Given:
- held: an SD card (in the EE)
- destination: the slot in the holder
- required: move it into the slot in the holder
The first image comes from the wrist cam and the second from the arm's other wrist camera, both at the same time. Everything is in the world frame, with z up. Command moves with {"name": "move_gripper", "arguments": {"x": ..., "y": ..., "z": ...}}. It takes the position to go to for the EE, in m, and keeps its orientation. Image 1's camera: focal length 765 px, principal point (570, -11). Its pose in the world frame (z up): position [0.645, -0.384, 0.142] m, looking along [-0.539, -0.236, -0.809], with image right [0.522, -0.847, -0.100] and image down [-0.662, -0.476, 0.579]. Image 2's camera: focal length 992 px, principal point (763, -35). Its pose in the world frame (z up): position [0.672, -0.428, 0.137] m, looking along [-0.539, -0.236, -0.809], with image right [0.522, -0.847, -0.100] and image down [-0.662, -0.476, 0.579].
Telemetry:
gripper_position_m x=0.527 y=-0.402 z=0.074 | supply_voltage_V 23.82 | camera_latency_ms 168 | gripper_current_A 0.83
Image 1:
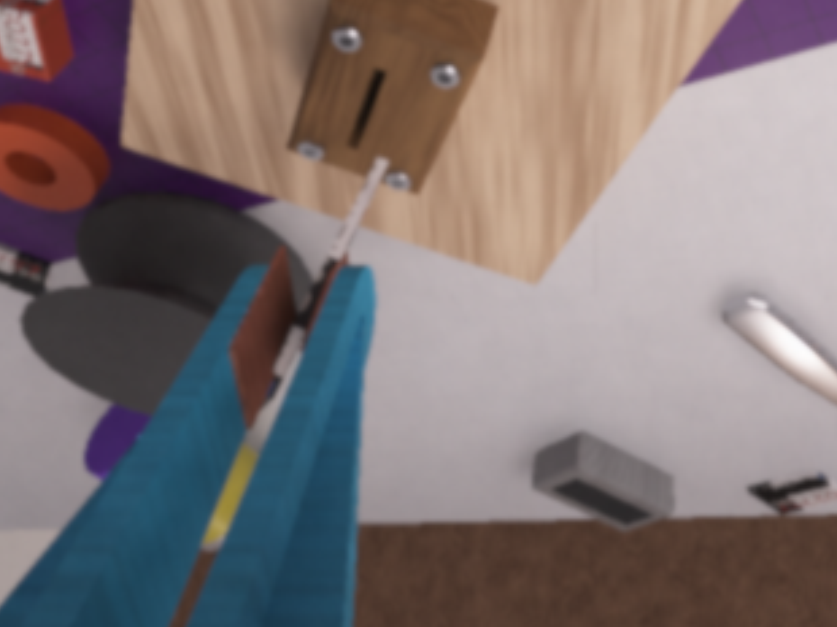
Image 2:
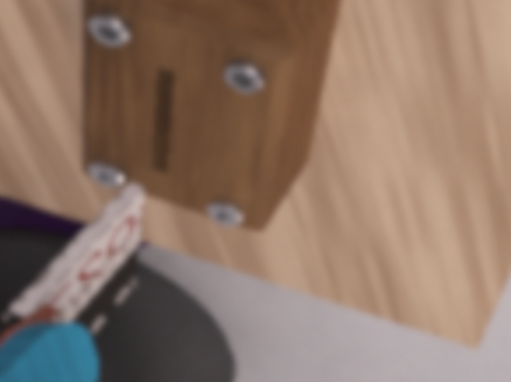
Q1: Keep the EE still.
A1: {"name": "move_gripper", "arguments": {"x": 0.527, "y": -0.402, "z": 0.074}}
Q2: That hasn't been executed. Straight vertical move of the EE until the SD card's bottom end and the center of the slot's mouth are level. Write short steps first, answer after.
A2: Now at x=0.527 y=-0.402 z=0.074
Move by x=0.000 y=0.000 z=-0.018
x: 0.527 + 0.000 = 0.527
y: -0.402 + 0.000 = -0.402
z: 0.074 - 0.018 = 0.056
Final answer: {"name": "move_gripper", "arguments": {"x": 0.527, "y": -0.402, "z": 0.056}}
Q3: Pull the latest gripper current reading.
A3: 0.83 A
